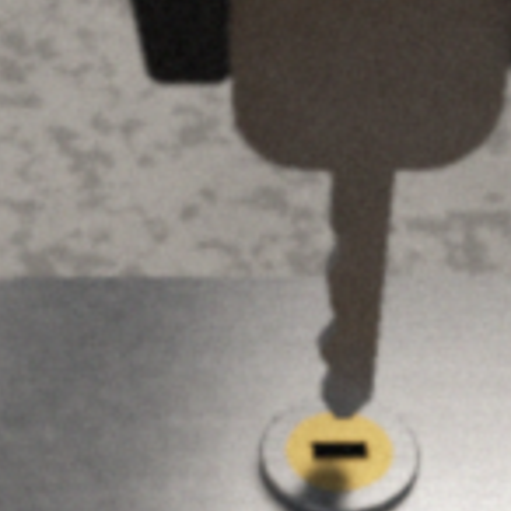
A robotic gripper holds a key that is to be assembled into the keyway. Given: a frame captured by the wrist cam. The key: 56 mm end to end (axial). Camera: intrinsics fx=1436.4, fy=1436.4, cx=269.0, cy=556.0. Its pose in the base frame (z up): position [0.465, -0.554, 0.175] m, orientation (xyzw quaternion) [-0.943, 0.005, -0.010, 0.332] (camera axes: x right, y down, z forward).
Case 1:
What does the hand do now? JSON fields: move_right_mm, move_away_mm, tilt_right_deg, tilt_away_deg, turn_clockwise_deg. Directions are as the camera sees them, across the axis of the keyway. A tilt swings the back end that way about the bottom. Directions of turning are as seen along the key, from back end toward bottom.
{"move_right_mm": 0.1, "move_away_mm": 0.0, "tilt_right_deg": 0, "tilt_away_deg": 0, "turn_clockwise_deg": 0}

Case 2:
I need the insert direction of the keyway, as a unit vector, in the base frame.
[0.00, 0.00, -1.00]

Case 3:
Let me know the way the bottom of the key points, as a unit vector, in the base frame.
[0.00, 0.00, -1.00]

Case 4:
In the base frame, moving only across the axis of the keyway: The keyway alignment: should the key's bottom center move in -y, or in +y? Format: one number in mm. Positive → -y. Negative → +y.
0.0

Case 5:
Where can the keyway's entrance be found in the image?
(339, 450)

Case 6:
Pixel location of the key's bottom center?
(341, 410)

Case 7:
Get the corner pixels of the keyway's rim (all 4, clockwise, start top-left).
(310, 441), (367, 440), (369, 460), (311, 460)

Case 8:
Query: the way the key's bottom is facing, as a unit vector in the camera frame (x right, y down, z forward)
[-0.02, 0.63, 0.78]

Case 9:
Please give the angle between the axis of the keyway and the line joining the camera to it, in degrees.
43°

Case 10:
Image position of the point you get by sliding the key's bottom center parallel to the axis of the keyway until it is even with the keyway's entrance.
(338, 450)
